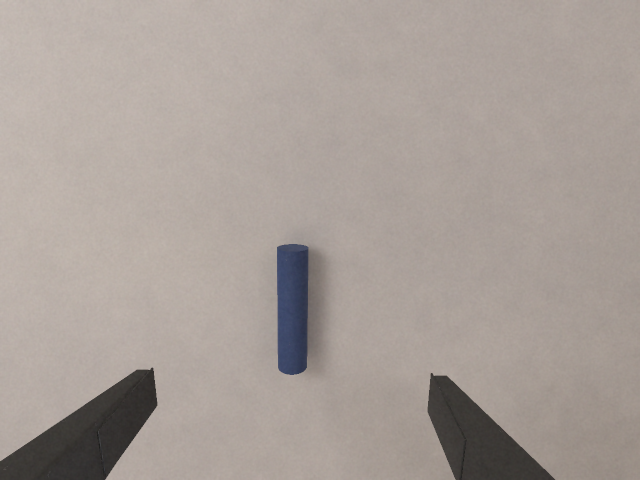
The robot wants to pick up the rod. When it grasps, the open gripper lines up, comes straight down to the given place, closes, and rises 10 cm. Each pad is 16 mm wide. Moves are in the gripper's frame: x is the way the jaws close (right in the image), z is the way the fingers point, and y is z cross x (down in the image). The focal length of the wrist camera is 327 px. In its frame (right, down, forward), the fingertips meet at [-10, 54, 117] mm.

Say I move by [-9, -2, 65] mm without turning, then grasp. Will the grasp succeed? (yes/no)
no
